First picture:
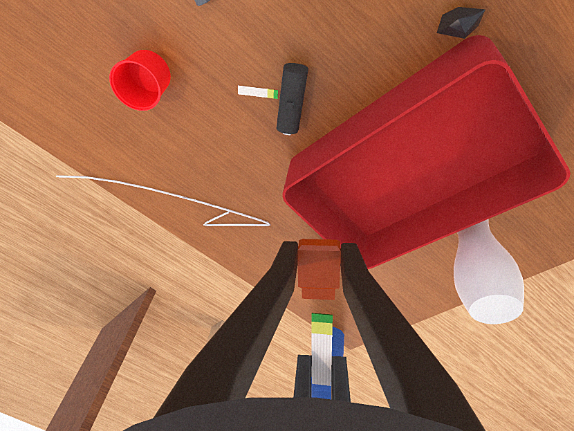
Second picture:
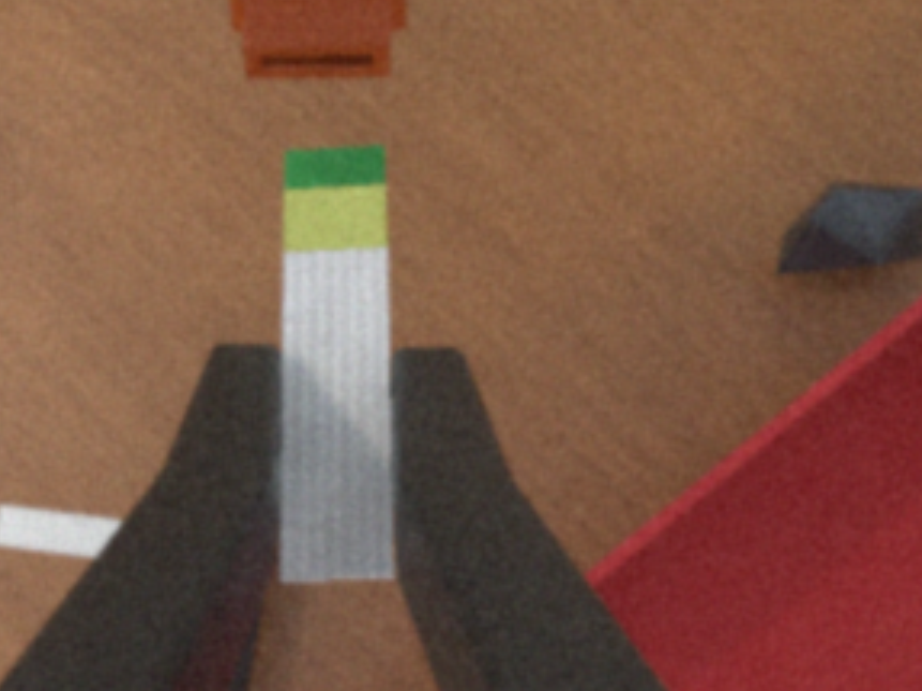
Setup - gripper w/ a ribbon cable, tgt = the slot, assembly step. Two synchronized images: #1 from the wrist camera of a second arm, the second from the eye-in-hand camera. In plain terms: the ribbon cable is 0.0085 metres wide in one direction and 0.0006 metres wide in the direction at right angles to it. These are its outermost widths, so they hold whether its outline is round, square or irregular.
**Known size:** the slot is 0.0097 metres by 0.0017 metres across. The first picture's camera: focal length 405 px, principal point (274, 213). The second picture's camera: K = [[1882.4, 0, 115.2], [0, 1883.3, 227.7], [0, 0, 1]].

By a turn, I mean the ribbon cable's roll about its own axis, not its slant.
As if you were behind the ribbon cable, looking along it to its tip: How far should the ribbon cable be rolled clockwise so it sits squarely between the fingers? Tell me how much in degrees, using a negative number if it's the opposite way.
5.9

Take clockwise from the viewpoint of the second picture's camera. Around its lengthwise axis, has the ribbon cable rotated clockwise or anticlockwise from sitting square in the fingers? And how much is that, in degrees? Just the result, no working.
anticlockwise, 5.9°
